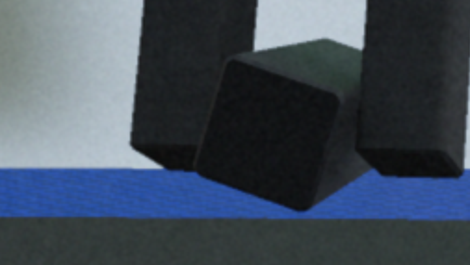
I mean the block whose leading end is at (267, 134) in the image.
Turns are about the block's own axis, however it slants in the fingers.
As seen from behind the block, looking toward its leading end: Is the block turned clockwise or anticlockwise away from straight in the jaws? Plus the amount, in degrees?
Anticlockwise, 18 degrees

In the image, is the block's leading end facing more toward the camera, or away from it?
Toward
